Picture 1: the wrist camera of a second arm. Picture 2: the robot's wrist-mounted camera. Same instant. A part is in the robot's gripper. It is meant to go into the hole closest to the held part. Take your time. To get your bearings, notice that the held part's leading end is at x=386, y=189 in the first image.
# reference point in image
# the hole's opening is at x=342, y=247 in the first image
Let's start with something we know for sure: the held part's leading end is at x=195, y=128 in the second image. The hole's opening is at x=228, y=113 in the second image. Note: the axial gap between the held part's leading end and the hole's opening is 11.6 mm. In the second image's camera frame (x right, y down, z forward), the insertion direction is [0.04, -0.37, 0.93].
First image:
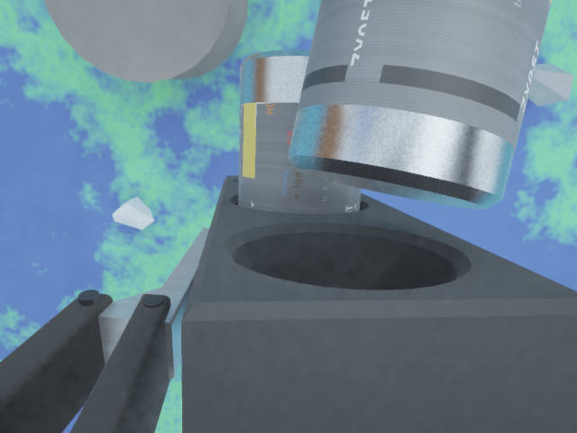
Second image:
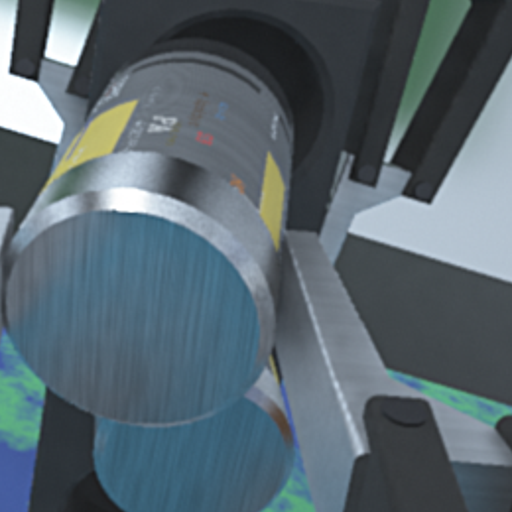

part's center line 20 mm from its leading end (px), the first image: x=409, y=88
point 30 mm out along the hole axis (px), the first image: x=352, y=89
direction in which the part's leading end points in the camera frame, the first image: [-0.21, 0.98, 0.06]
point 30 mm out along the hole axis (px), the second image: x=245, y=162
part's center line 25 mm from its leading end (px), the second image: x=177, y=180
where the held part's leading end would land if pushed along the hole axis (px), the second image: x=191, y=111
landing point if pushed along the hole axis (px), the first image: x=381, y=246
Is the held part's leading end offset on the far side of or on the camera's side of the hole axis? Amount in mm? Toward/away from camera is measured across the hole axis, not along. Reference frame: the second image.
3.0 mm to the camera's side
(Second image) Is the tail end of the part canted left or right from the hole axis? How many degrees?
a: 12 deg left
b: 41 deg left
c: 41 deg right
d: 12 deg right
a
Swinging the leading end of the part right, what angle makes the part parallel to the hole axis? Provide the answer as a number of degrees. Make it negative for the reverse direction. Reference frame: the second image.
-12
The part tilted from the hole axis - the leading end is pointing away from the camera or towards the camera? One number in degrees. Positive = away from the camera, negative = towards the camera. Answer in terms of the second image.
-1
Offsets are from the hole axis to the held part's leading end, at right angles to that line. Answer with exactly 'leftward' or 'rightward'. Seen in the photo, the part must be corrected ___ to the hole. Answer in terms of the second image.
rightward
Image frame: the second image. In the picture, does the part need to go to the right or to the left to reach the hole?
It needs to go to the right.
